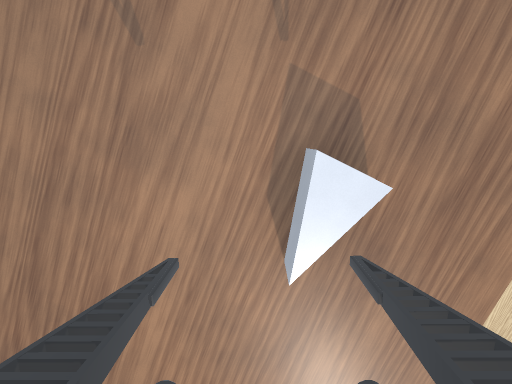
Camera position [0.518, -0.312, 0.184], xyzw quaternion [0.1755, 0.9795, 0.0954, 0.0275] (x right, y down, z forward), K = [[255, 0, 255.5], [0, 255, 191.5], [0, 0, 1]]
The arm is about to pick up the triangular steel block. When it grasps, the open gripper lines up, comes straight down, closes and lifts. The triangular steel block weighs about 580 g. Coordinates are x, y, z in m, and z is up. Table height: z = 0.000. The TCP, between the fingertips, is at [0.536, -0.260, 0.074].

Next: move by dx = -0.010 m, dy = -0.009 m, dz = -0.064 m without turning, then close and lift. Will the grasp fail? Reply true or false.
true

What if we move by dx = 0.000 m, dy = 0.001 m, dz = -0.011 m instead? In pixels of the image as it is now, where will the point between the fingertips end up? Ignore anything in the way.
[263, 252]

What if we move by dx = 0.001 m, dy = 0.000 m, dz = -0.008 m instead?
[261, 254]

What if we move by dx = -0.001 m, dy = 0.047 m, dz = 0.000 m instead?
[298, 343]

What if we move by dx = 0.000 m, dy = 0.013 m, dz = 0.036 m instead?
[278, 345]
